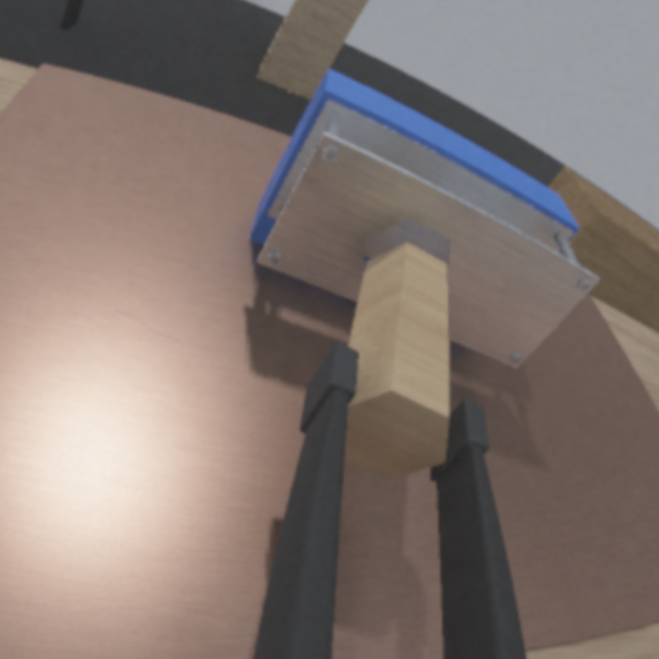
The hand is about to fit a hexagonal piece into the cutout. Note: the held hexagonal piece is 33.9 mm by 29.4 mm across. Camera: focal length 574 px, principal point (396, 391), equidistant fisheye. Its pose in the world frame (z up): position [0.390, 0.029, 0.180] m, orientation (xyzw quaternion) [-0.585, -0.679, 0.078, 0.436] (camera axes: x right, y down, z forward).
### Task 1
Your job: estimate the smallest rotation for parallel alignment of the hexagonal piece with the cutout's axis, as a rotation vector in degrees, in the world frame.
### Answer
[0, 1, 9]
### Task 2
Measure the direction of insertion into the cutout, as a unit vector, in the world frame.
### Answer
[-1.00, 0.00, 0.00]
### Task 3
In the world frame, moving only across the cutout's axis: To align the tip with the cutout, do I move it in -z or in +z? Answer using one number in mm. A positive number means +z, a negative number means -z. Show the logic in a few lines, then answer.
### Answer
Move right ≈ 1.3 mm, along [0.00, 0.79, 0.61]
Move away from the camera ≈ -1.7 mm, along [0.00, 0.61, -0.79]
z: 1.3 × 0.61 + -1.7 × -0.79 = 2.1 mm
Answer: +2.1
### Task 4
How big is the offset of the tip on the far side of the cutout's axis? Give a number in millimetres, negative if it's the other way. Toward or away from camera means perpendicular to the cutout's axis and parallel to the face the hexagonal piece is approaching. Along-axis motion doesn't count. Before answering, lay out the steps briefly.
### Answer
Tip at (406, 282), cutout at (406, 260)
Gap along the axis ≈ 12.0 mm
Pushed straight in, it lands at (404, 264)
Its miss has a component of 3.6 px away from the camera
Scale that way ≈ 2.11 px/mm
Offset = 3.6 / 2.11 = 1.7 mm
Answer: +1.7
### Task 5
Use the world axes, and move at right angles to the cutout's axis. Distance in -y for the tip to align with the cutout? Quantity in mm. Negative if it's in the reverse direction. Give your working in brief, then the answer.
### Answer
Move right ≈ 1.3 mm, along [0.00, 0.79, 0.61]
Move away from the camera ≈ -1.7 mm, along [0.00, 0.61, -0.79]
y: 1.3 × 0.79 + -1.7 × 0.61 = 0.0 mm
Answer: 0.0
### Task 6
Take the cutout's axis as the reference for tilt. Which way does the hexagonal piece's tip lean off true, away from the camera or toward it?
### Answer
Away
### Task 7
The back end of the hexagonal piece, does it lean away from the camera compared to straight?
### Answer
No
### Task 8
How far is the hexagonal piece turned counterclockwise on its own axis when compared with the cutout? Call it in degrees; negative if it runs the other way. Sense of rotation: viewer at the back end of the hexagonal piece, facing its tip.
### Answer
0
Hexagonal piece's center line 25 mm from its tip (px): (403, 319)
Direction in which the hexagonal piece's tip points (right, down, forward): [0.06, -0.66, 0.75]
